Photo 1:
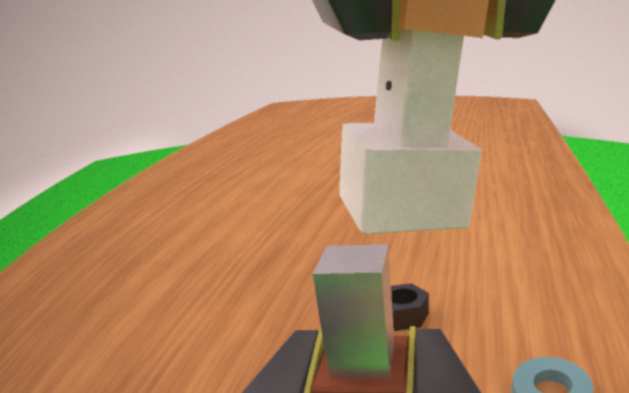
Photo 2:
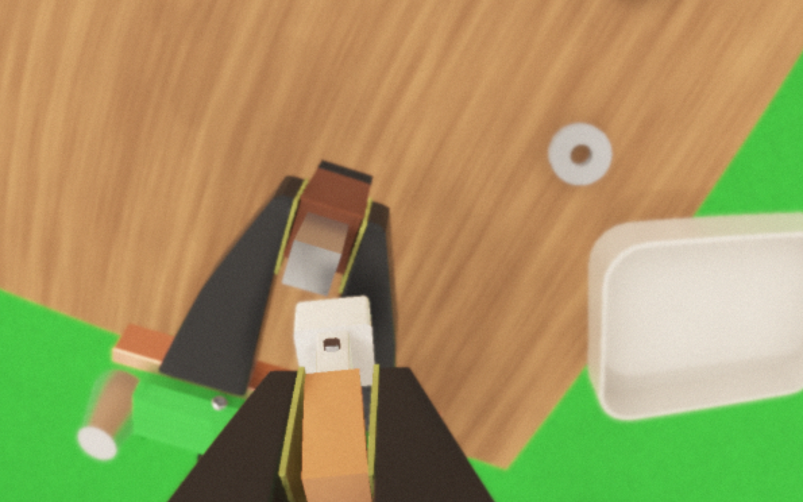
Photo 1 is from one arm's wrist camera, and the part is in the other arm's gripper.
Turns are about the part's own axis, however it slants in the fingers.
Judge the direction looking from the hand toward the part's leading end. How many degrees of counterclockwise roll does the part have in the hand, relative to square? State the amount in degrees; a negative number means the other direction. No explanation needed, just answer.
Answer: 0
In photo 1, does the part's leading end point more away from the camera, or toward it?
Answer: Away
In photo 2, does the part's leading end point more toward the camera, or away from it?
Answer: Away
